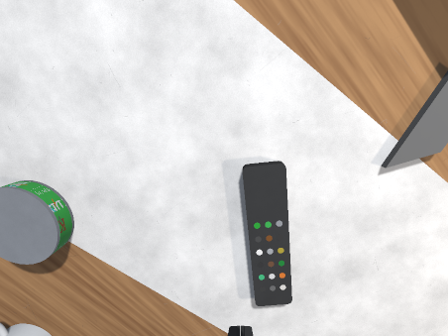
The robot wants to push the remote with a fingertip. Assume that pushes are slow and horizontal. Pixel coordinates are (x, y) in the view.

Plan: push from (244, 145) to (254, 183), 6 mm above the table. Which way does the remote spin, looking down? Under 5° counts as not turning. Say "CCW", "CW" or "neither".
neither
